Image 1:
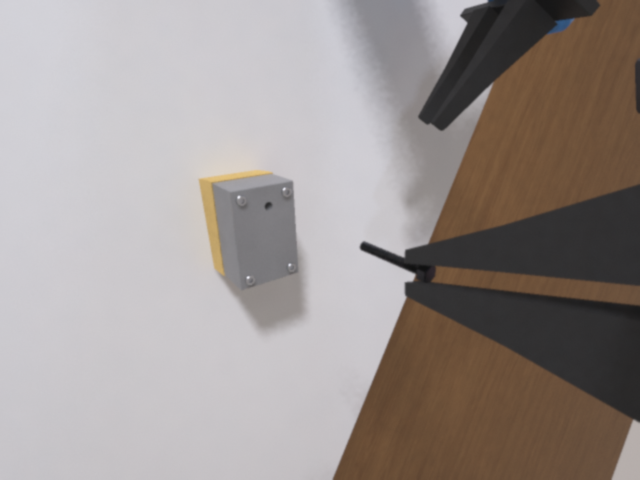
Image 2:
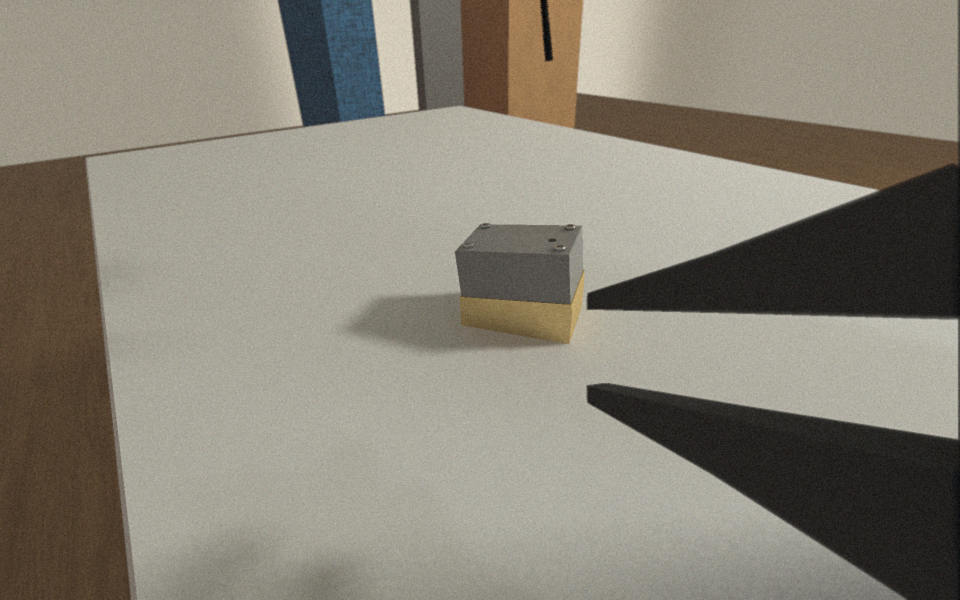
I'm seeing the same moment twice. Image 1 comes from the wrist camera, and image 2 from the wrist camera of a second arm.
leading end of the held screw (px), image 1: (362, 245)
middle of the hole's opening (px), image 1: (268, 206)
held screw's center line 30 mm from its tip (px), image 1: (427, 273)
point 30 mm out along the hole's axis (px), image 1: (296, 219)
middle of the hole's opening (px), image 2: (551, 240)
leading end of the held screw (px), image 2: (549, 60)
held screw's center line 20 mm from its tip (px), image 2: (544, 5)
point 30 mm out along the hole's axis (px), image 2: (549, 180)
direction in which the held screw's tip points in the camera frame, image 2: [0.18, 0.82, 0.54]
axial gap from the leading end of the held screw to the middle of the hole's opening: 80.6 mm
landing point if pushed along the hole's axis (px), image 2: (556, 240)
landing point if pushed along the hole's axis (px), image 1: (268, 202)
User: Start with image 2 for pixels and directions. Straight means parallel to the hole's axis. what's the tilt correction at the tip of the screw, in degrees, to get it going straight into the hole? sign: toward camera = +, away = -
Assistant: +5°
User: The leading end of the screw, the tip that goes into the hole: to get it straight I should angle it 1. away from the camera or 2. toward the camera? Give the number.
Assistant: 2
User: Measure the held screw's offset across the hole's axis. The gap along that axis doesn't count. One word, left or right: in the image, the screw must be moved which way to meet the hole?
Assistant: left
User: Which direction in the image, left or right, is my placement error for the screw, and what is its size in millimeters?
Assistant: Right, 2.2 mm
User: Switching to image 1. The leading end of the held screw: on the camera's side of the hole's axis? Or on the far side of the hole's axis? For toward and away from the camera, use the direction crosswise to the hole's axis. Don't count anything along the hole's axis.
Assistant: camera's side
